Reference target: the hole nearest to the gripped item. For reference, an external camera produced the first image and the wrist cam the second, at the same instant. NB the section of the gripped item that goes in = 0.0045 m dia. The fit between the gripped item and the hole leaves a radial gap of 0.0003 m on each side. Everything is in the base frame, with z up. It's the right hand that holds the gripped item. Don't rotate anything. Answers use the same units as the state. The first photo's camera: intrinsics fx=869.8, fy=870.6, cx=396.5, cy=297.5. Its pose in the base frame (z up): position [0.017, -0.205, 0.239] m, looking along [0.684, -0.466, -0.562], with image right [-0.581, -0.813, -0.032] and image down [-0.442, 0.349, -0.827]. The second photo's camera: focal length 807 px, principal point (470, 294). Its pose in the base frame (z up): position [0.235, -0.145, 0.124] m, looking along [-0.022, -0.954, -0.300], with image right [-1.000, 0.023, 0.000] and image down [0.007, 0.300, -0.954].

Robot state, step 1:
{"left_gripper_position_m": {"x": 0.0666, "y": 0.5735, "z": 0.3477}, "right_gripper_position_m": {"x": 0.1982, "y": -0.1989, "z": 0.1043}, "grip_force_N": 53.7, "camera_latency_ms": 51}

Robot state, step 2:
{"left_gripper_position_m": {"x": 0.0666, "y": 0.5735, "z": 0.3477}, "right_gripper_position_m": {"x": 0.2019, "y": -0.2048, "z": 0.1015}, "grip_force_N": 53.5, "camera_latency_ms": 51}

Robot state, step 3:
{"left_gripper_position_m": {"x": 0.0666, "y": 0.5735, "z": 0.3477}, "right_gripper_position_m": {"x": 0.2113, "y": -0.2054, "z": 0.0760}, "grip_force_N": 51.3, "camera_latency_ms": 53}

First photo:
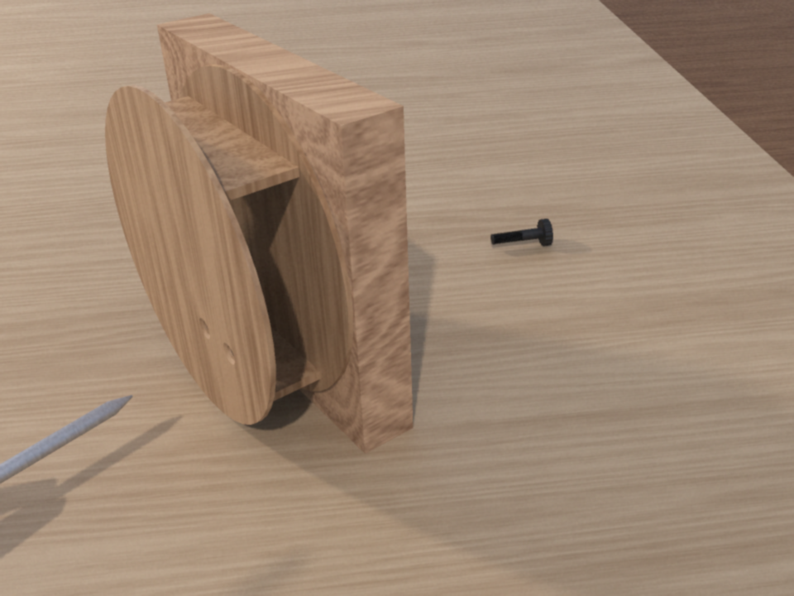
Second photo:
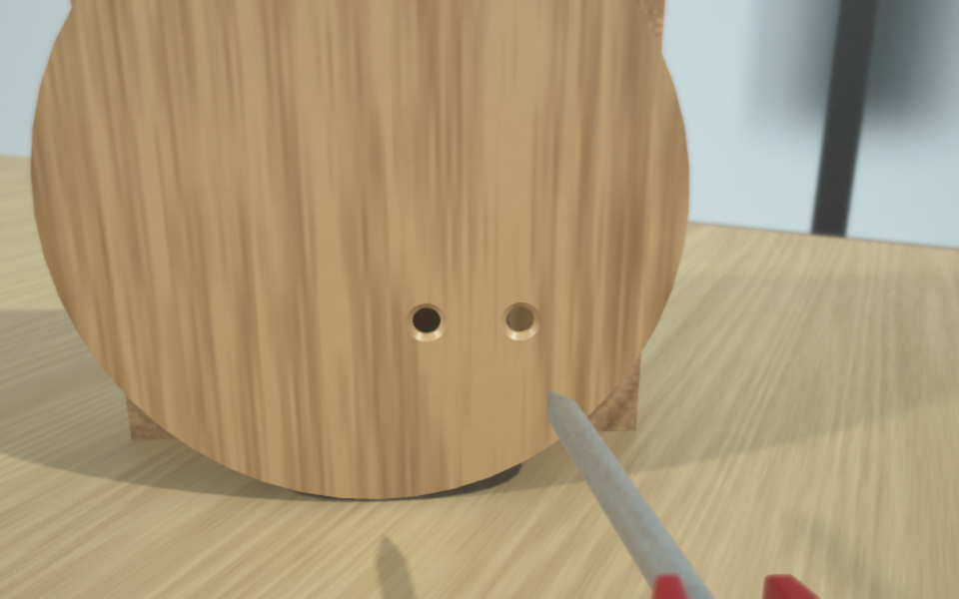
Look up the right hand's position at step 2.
{"x": 0.2019, "y": -0.2048, "z": 0.1015}
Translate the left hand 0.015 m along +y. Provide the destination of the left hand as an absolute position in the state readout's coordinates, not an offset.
{"x": 0.0666, "y": 0.5885, "z": 0.3477}
